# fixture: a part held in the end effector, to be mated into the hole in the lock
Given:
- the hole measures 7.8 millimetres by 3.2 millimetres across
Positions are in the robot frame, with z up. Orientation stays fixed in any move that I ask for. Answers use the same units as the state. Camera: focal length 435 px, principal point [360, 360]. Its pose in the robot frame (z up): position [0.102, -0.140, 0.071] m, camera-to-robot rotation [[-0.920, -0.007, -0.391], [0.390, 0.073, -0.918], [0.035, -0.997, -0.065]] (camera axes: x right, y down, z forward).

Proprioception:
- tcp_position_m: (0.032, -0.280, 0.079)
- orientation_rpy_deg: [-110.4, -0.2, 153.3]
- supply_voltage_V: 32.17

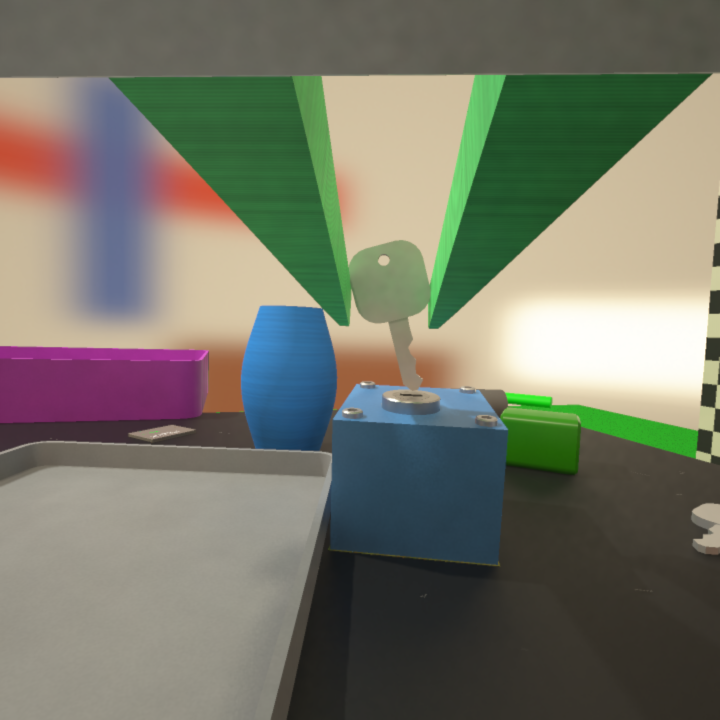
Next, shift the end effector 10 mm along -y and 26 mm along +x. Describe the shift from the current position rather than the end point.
(0.026, -0.010, 0.000)
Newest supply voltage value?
32.17 V
